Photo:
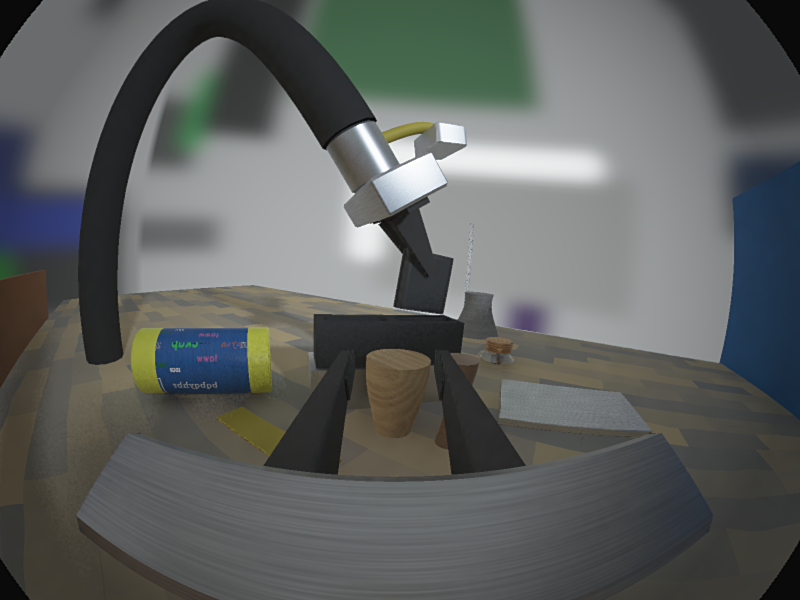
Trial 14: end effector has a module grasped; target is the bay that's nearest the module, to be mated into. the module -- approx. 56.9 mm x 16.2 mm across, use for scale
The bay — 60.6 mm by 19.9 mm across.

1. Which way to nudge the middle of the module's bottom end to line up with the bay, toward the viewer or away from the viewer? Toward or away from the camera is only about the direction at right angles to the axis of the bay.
toward
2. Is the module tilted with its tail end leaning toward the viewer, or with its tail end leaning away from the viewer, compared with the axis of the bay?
away
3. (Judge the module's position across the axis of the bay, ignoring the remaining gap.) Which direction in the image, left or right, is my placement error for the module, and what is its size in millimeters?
Left, 6.0 mm
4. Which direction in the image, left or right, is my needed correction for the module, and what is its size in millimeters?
Right, 6.0 mm
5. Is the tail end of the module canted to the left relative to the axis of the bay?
no
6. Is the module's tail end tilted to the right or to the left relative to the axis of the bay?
right
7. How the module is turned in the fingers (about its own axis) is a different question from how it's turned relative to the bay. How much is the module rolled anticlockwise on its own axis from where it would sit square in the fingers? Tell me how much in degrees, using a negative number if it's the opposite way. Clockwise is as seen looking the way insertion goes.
0
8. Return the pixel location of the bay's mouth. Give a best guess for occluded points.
[423, 318]
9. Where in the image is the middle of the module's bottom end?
[418, 310]
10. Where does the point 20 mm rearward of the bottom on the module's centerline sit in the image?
[422, 291]
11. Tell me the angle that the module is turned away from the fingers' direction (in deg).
42
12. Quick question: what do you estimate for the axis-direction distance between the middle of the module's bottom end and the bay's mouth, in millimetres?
5.1
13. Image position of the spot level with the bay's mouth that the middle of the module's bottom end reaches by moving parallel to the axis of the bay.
[418, 315]
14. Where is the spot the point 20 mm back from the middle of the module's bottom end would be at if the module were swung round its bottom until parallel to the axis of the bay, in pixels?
[420, 291]
